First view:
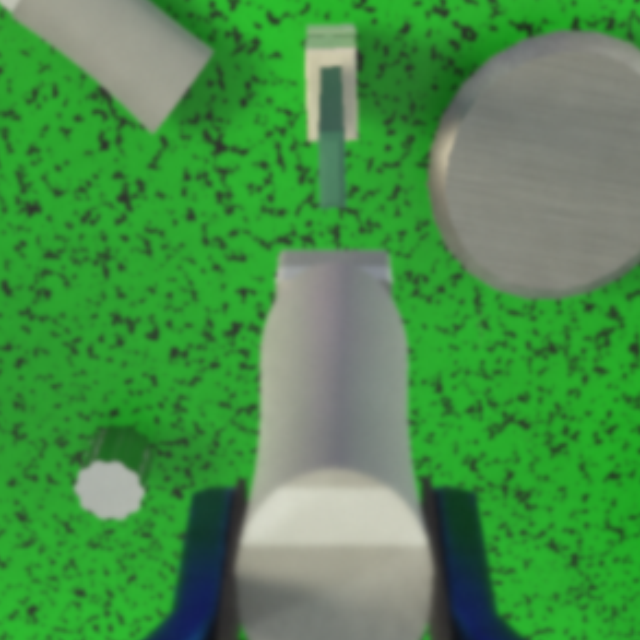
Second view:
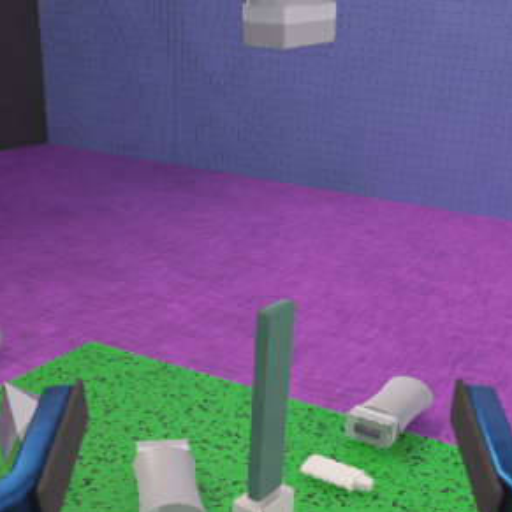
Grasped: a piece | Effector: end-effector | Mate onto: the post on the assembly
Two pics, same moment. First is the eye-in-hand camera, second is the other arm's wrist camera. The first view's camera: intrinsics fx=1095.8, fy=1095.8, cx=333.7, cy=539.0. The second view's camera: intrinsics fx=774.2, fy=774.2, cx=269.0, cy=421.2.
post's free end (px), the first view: (332, 172)
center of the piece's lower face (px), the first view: (334, 331)
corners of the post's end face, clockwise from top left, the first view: (324, 140), (338, 140), (339, 203), (326, 203)
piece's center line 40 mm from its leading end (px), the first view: (334, 541)
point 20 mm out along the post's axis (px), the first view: (332, 207)
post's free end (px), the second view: (276, 304)
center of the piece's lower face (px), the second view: (289, 43)
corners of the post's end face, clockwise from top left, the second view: (262, 307), (284, 298), (290, 300), (269, 309)
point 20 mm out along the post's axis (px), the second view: (281, 231)
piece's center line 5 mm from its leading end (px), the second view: (290, 18)
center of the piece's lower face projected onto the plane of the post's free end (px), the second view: (273, 306)
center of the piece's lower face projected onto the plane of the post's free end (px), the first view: (332, 183)
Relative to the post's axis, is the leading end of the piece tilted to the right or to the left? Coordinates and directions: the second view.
right
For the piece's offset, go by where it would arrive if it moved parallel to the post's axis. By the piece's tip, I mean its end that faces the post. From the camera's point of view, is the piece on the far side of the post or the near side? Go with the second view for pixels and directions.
The near side
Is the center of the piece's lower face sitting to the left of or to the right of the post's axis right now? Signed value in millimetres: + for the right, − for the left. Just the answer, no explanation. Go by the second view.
-1.0
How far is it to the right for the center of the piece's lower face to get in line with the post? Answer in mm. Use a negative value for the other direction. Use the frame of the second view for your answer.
1.0
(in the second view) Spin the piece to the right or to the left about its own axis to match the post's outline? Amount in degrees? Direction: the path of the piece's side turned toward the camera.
right, 1°
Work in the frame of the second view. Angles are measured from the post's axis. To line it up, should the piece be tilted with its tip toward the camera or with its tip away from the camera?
Tilt it 3° with its tip toward the camera.
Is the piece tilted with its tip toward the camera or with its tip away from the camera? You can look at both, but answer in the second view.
It's tilted 3° with its tip away from the camera.
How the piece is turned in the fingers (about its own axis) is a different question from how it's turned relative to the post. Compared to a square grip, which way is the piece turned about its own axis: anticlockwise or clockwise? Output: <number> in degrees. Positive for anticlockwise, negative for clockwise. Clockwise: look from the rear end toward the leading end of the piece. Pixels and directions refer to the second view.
0
